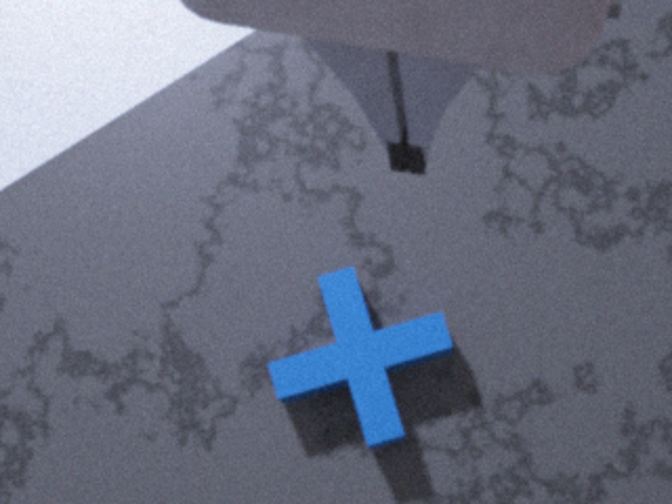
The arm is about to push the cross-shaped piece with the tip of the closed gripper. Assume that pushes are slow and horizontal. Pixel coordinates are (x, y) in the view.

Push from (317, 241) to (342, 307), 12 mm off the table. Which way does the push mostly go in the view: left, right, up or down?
down

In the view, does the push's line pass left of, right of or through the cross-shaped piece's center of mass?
Through it

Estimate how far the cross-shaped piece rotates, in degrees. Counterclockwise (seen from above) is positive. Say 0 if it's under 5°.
0
